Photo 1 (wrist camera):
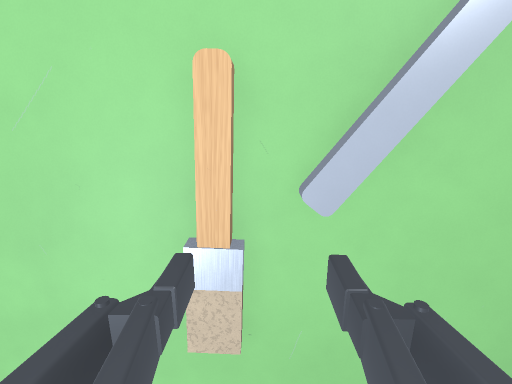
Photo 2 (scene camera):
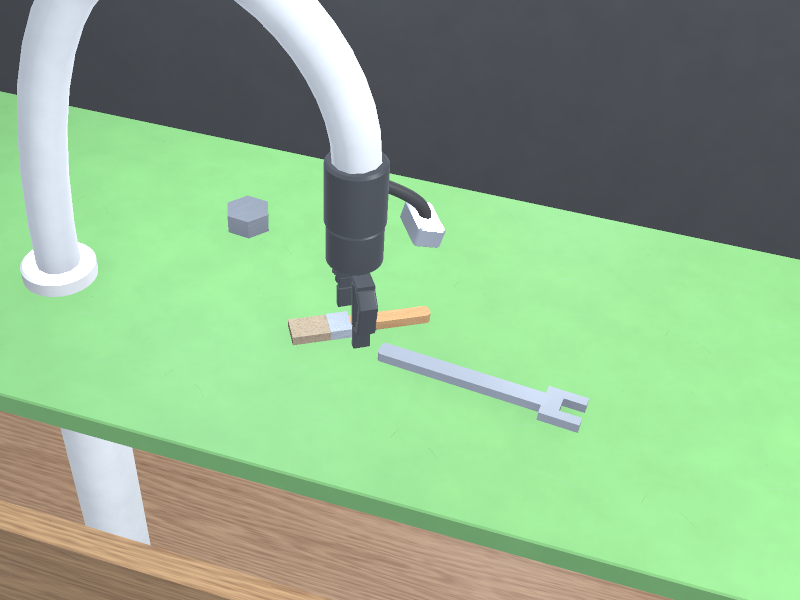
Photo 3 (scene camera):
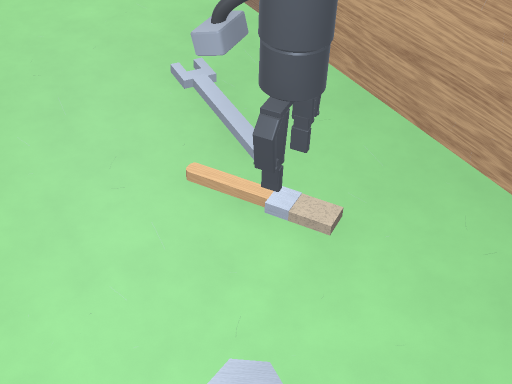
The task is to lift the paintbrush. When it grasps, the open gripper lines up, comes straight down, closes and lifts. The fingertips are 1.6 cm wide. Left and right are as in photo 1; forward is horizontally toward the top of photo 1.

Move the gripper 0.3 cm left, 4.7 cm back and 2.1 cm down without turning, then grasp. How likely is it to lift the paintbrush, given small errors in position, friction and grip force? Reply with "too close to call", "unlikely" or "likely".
unlikely

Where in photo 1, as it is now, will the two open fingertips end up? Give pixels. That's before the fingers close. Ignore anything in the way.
[202, 321] and [308, 322]

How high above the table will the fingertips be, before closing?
0.9 cm
